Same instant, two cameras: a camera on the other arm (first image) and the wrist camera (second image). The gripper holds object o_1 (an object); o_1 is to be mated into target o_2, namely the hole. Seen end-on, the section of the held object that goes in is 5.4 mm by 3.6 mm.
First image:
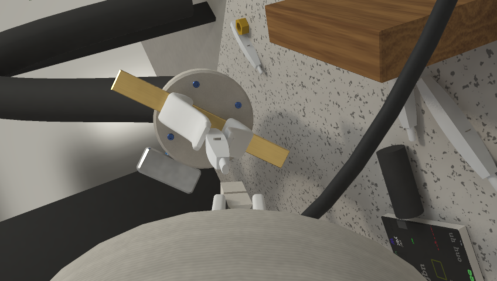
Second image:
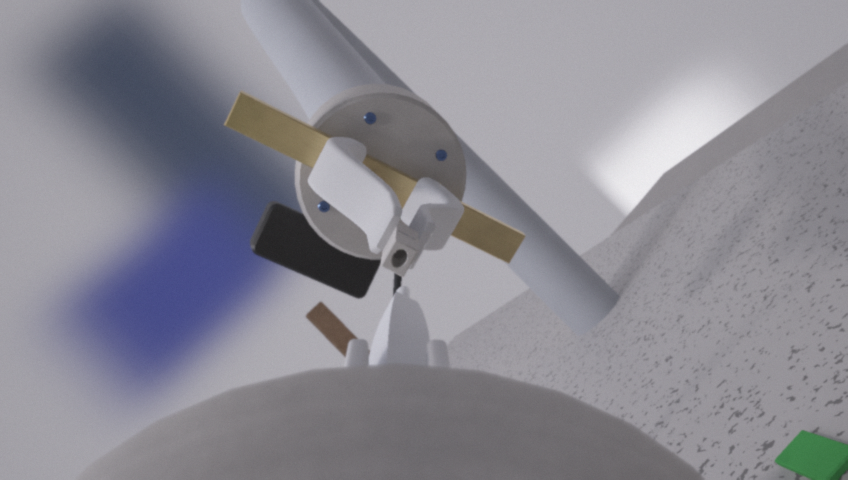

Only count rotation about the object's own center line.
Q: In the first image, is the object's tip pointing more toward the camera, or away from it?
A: toward

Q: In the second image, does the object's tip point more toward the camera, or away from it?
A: away

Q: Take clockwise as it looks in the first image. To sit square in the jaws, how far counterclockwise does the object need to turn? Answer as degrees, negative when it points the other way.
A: -26.7
